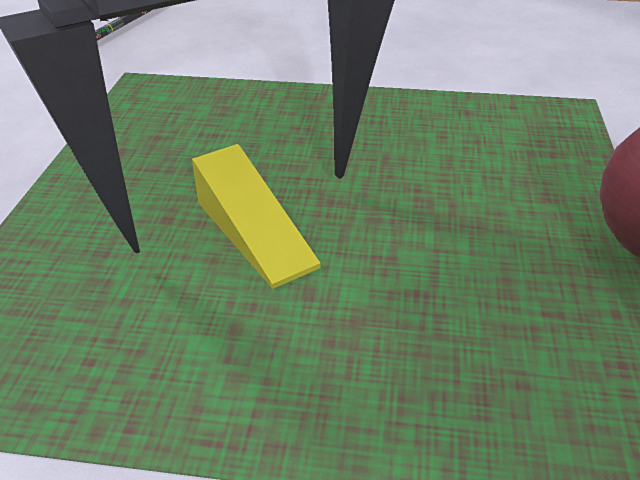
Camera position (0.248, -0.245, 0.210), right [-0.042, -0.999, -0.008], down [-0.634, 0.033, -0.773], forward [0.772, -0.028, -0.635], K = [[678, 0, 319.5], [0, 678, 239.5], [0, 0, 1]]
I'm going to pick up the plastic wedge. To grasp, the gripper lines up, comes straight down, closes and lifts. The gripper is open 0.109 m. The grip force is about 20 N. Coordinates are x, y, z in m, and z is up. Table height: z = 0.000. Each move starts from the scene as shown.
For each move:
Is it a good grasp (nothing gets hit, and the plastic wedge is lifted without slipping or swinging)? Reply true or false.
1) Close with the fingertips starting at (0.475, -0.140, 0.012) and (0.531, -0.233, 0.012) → true
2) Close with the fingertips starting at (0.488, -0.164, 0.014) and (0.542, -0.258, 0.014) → true
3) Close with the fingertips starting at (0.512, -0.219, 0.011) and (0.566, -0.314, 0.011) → false
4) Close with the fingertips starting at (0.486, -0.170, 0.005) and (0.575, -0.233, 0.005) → true
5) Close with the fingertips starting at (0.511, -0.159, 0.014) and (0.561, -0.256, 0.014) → true
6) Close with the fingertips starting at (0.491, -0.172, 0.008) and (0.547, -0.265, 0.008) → true
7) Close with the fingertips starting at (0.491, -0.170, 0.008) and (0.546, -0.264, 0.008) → true
